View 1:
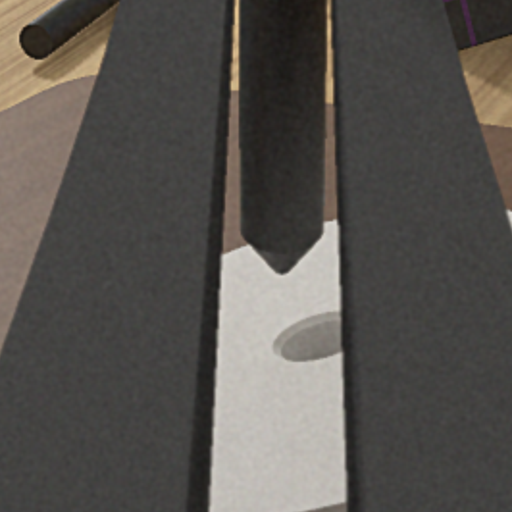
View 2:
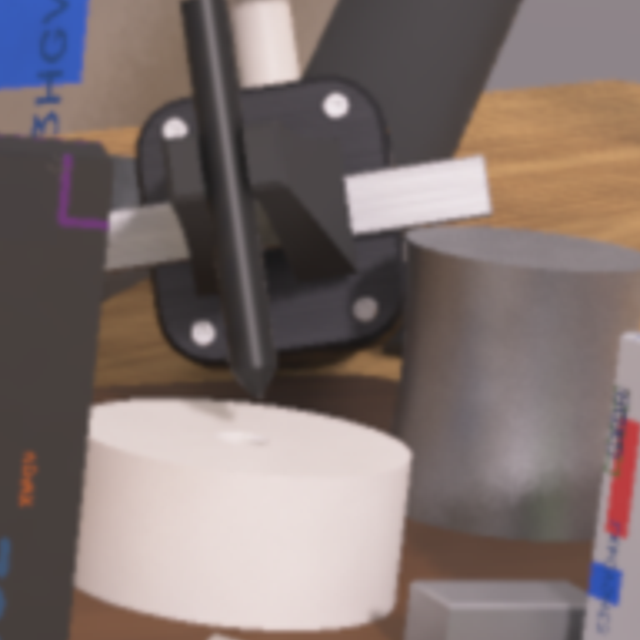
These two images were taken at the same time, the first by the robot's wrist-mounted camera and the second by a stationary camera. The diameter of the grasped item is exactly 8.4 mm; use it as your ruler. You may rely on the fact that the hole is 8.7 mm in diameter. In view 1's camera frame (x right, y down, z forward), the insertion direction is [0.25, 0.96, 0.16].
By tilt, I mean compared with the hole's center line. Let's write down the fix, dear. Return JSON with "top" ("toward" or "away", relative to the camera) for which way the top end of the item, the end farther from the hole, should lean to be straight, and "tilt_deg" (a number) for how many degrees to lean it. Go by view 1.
{"top": "away", "tilt_deg": 15.2}
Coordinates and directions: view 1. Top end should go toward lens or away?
away
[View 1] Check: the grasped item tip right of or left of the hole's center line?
left
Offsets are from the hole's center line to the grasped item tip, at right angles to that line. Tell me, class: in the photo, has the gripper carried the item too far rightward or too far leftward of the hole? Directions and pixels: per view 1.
It has carried it too far leftward.
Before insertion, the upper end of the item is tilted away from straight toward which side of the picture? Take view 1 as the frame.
Right
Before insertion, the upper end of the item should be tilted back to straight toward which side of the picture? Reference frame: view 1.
Left
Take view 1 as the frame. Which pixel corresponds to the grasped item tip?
x=281, y=269
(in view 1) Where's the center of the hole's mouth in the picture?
x=320, y=335
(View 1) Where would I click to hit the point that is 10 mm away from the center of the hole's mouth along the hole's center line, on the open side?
x=296, y=244
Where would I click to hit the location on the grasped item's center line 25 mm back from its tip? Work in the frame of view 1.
x=282, y=52
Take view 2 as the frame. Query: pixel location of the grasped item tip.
x=257, y=396
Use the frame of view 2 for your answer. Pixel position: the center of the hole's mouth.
x=242, y=438
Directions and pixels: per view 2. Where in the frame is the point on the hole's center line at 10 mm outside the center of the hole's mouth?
x=247, y=383
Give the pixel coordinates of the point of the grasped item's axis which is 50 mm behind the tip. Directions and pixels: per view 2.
x=219, y=118
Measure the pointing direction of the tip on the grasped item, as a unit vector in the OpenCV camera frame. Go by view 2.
[0.13, 0.99, -0.07]
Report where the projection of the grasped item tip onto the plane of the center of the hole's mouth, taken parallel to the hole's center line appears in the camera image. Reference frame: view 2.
x=253, y=439
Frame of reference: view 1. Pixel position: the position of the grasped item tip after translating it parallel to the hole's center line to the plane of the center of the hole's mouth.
x=301, y=341
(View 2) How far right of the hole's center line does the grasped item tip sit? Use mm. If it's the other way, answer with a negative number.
+2
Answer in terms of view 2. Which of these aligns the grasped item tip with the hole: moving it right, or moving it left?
left
